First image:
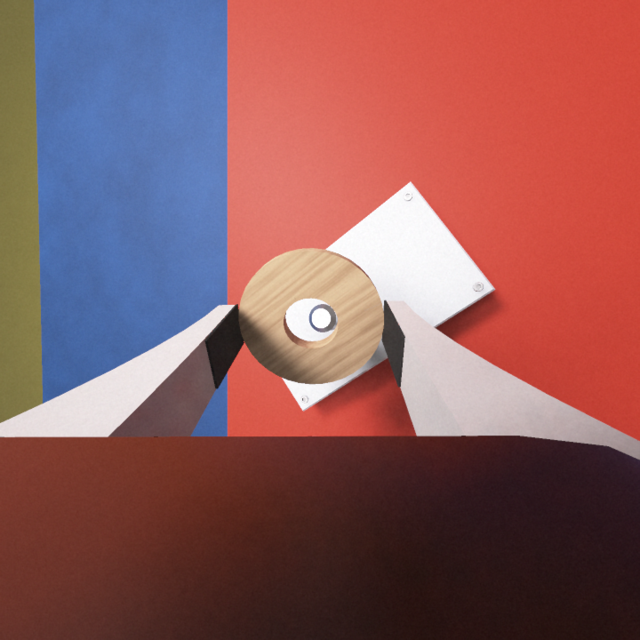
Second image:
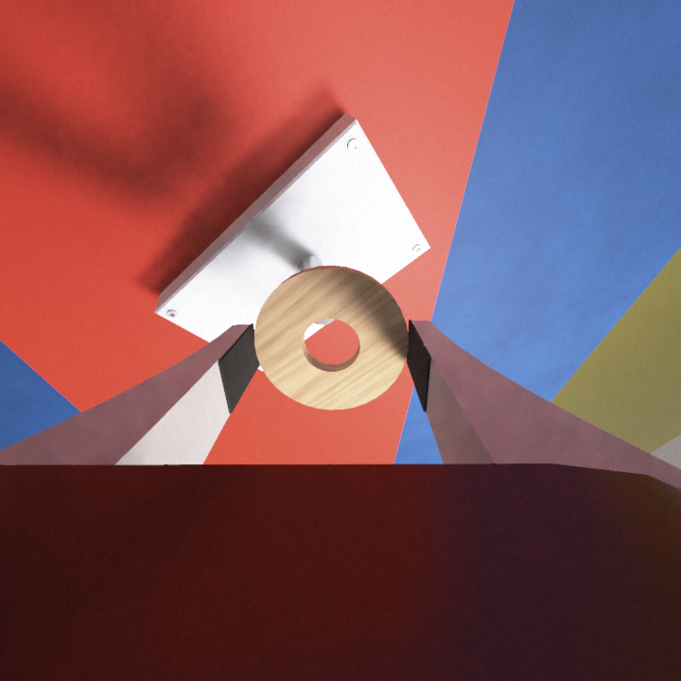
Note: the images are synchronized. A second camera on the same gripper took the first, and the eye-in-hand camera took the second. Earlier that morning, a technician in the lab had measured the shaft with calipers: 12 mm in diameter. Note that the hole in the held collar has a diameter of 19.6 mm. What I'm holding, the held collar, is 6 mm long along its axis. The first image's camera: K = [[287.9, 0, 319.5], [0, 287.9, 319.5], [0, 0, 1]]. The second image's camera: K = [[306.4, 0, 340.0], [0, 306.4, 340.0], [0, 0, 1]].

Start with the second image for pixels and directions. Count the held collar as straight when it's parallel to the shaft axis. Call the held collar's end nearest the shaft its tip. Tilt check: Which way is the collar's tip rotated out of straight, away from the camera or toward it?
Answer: The tip is rotated 24° away from the camera.
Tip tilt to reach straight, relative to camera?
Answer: 24° toward the camera.
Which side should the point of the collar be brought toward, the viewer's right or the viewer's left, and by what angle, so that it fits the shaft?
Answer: The viewer's left, 10°
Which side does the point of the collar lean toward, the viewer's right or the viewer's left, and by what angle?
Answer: The viewer's right, 10°
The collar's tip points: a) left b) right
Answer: b
